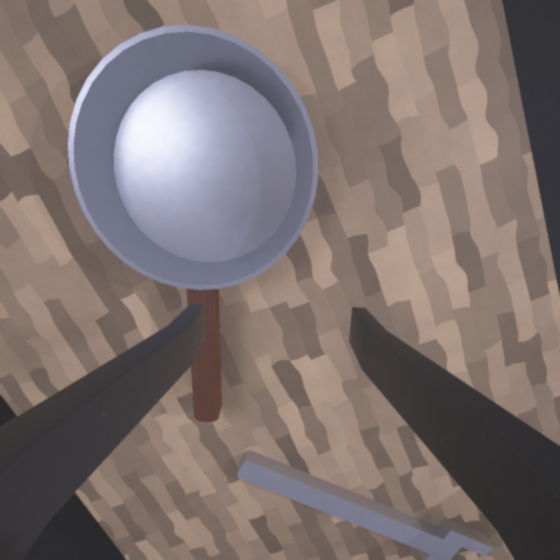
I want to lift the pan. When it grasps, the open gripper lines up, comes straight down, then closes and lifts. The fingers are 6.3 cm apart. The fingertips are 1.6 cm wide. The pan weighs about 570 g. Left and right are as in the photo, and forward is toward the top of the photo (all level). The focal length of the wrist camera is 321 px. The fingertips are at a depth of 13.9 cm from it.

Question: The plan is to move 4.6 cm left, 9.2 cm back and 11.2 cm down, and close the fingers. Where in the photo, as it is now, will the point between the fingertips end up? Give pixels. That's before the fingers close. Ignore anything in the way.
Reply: [224, 370]

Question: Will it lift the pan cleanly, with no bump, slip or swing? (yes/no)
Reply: no

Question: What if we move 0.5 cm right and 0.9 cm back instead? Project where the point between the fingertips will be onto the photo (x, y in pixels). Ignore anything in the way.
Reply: [289, 342]

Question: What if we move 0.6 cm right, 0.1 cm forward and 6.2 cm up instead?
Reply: [299, 422]

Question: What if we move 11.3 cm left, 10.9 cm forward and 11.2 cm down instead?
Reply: [110, 106]

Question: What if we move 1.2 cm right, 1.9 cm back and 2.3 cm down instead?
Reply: [301, 339]

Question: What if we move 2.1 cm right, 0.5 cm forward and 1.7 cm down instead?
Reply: [321, 298]

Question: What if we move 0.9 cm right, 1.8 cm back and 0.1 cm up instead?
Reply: [298, 362]

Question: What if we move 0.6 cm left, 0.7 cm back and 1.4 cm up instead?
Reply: [260, 355]
